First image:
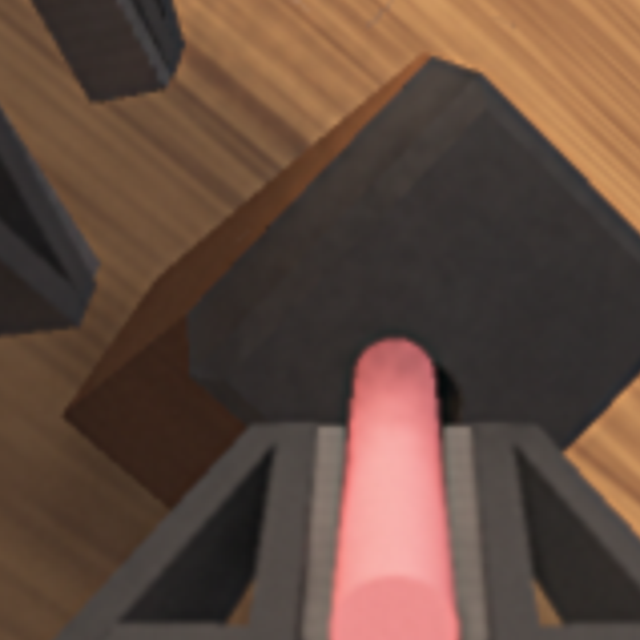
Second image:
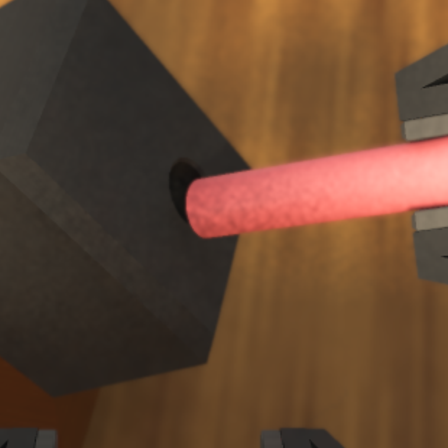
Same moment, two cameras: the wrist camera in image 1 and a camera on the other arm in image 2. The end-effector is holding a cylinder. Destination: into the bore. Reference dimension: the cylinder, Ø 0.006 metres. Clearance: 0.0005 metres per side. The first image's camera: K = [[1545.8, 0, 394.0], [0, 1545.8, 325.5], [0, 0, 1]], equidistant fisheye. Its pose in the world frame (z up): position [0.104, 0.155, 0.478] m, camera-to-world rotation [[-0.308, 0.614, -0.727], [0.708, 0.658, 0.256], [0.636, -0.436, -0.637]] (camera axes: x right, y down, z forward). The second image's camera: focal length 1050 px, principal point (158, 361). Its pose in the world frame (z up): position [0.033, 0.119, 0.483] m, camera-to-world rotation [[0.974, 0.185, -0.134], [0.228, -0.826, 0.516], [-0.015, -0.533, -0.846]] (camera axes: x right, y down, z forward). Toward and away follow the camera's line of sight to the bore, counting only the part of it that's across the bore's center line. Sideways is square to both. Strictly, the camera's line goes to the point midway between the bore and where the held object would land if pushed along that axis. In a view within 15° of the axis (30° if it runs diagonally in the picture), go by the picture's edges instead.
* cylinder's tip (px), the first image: (394, 377)
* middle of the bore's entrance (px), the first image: (417, 406)
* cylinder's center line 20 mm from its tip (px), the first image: (394, 458)
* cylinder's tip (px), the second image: (203, 208)
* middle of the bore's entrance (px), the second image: (192, 193)
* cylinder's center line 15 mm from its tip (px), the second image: (335, 188)
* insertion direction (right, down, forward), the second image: [-0.77, 0.18, 0.62]
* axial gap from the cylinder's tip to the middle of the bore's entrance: 0.003 m
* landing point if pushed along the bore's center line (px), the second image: (179, 216)
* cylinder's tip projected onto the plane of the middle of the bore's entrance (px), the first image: (388, 367)
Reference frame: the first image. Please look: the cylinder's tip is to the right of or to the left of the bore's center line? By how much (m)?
0.000 m
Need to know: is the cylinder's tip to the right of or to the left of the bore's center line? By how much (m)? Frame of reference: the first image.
0.000 m
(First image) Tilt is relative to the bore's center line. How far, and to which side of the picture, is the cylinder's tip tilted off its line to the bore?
7° to the right
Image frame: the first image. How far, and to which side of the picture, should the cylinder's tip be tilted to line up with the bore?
7° to the left
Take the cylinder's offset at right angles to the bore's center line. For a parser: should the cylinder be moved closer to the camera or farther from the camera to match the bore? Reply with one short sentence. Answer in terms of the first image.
It should be moved farther from the camera.
